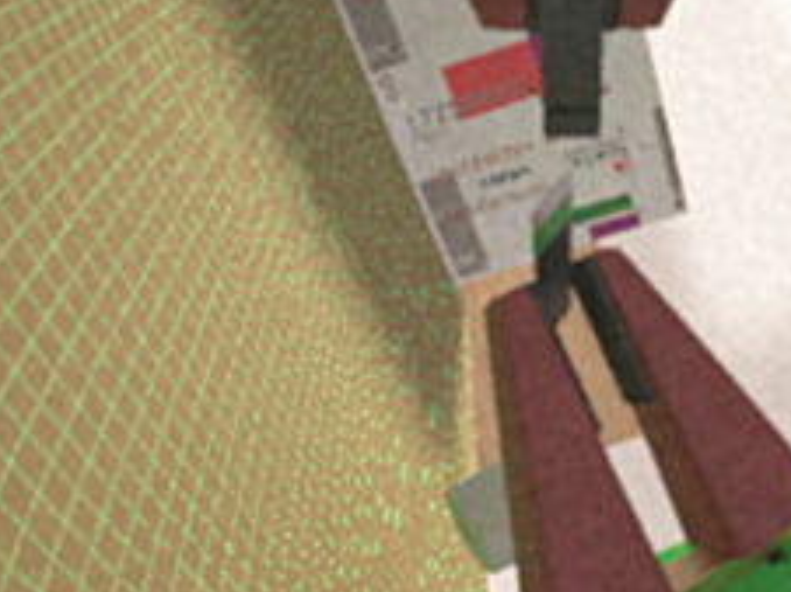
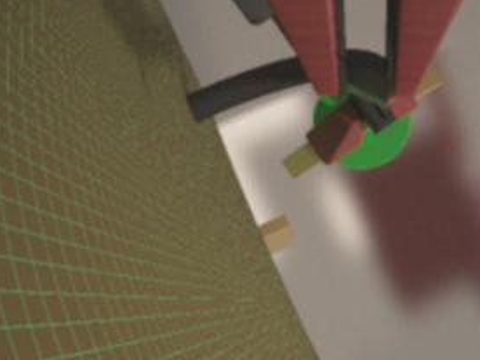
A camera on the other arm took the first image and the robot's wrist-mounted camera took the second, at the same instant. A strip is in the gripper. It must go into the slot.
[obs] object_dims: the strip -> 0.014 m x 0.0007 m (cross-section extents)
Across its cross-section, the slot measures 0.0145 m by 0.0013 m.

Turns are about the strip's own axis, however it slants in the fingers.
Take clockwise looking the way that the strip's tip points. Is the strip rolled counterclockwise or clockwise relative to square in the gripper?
Clockwise
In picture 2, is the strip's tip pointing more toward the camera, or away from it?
Away
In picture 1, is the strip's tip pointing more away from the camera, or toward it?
Toward
